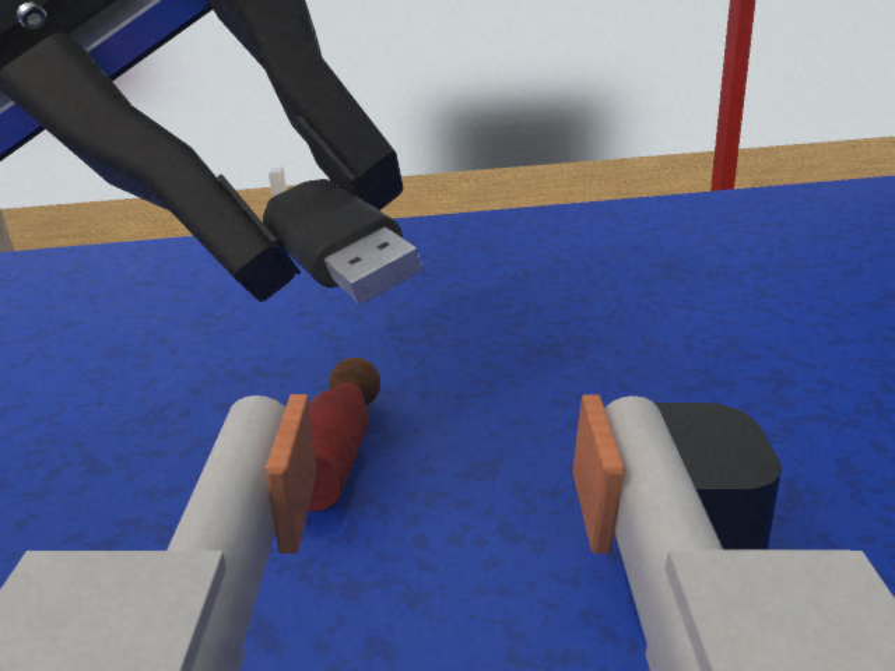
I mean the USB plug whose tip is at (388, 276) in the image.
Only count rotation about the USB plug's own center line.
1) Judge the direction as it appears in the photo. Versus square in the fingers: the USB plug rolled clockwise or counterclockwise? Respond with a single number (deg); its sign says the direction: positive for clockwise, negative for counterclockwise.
12

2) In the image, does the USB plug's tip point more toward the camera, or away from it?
toward

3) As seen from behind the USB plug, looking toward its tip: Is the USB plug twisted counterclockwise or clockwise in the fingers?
counterclockwise
